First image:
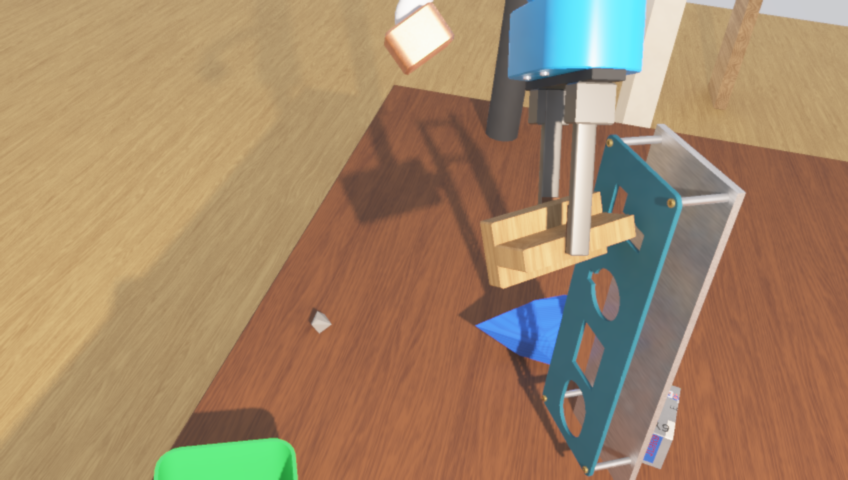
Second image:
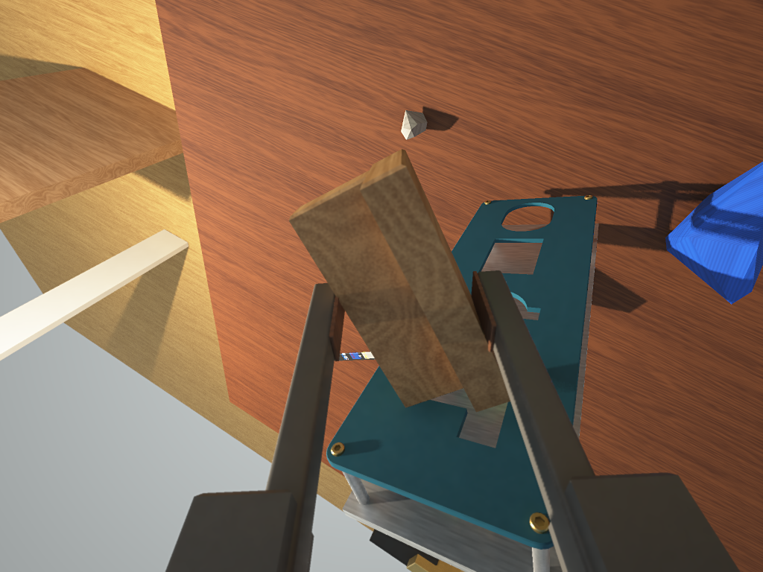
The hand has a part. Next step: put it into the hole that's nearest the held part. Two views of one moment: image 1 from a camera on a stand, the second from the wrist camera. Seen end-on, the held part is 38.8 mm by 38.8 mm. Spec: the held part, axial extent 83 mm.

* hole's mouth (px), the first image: [624, 226]
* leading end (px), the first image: [612, 223]
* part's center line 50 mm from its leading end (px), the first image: [549, 243]
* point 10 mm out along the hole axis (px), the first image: [610, 228]
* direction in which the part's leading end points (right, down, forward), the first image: [0.84, -0.24, 0.48]
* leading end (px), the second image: [451, 381]
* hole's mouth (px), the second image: [457, 391]
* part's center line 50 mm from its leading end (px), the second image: [394, 275]
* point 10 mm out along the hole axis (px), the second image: [453, 374]
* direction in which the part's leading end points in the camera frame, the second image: [0.45, 0.81, 0.37]
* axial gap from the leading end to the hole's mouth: 9.6 mm
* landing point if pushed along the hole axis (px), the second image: [455, 398]
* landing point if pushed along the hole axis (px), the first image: [625, 221]
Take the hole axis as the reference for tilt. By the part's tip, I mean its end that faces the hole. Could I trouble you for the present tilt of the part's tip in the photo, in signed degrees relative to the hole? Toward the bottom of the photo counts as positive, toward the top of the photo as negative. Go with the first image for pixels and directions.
-9.0°
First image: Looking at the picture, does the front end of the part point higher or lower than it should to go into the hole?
higher
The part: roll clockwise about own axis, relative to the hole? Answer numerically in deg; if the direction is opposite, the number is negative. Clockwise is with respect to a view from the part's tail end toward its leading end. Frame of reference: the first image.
-27.0
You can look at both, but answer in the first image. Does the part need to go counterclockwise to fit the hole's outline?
No
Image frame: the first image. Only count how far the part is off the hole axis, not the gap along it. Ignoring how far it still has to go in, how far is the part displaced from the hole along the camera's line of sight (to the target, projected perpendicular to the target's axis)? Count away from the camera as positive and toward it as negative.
-1.8 mm
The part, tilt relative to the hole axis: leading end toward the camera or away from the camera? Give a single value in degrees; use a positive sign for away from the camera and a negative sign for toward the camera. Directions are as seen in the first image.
11.8
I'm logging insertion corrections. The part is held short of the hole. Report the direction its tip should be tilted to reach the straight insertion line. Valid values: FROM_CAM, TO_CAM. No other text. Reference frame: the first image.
TO_CAM
